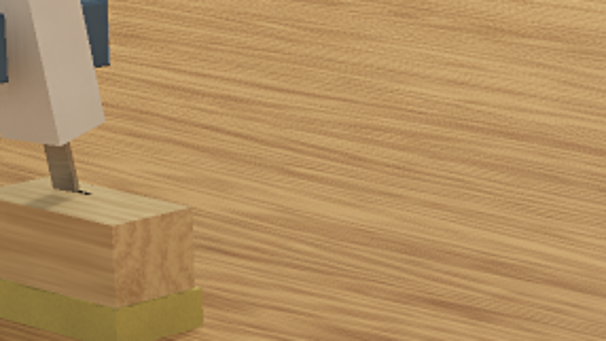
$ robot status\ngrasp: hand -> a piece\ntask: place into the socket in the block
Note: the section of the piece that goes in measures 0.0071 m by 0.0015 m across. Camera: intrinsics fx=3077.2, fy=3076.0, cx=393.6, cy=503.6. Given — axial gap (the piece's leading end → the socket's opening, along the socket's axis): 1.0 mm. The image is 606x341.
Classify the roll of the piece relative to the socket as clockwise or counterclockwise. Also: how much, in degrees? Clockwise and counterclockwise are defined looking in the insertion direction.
Hard to tell from this view: probably between 4° clockwise and 27° counterclockwise. I'd look again from closer, or from another side.
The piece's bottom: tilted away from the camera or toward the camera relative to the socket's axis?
away
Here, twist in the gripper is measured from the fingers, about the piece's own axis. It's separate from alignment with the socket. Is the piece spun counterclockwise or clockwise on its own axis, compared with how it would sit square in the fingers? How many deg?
Unclear from this view: probably between 5° counterclockwise and 36° counterclockwise. A closer look or another angle would help.
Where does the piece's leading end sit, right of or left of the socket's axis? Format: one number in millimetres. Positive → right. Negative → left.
-2.6
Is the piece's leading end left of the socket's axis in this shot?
yes
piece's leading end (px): [66, 189]
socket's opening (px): [79, 191]
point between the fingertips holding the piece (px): [43, 43]
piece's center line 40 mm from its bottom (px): [28, 13]
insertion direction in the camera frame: [0.01, 0.95, 0.32]
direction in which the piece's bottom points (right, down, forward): [0.15, 0.88, 0.46]
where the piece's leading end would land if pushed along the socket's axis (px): [66, 194]
